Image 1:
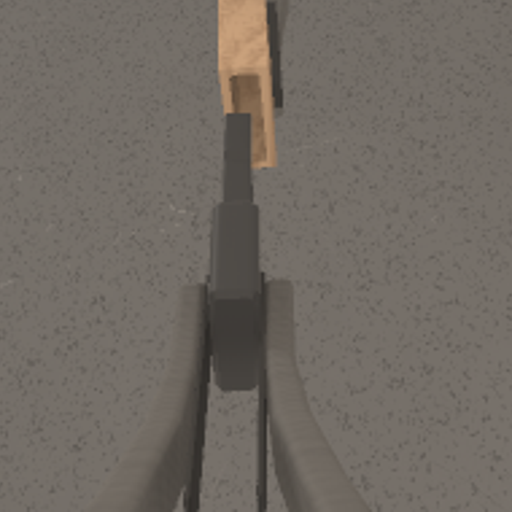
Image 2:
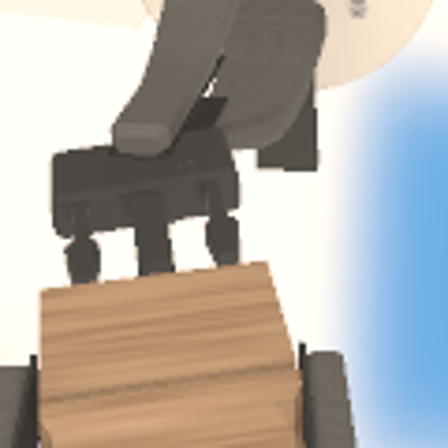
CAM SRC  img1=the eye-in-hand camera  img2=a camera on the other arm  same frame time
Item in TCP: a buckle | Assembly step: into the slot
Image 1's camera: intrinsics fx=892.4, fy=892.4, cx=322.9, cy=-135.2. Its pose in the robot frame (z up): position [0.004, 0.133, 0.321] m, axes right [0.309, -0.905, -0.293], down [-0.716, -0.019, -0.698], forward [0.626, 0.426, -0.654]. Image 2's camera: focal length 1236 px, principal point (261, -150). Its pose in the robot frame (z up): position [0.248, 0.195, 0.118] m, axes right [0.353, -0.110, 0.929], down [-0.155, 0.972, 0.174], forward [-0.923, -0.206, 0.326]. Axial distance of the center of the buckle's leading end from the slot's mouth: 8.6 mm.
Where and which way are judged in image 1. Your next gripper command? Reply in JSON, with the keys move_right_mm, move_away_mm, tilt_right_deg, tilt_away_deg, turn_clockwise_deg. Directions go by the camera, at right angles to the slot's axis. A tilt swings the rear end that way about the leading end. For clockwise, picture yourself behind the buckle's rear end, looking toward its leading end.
{"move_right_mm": 2.0, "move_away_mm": 0.9, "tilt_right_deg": 2, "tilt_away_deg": 0, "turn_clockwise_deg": -3}
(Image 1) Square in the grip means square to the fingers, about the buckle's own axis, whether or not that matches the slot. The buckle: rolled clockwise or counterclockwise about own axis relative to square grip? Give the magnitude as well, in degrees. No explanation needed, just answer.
Clockwise, 2°
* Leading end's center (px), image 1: (239, 154)
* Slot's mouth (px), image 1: (249, 120)
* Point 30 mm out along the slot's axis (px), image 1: (253, 259)
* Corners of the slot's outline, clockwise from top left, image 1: (229, 75), (259, 72), (267, 161), (239, 164)
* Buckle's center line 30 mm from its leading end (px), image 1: (236, 305)
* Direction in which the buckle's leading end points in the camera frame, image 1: [-0.06, -0.57, 0.82]
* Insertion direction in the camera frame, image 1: [-0.09, -0.58, 0.81]
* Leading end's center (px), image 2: (157, 278)
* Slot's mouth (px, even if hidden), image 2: (156, 304)
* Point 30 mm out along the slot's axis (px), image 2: (139, 189)
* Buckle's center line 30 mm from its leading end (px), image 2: (143, 176)
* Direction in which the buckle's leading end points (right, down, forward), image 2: [0.16, 0.24, -0.96]
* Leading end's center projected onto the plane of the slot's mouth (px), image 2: (163, 316)
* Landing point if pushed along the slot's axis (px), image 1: (238, 118)
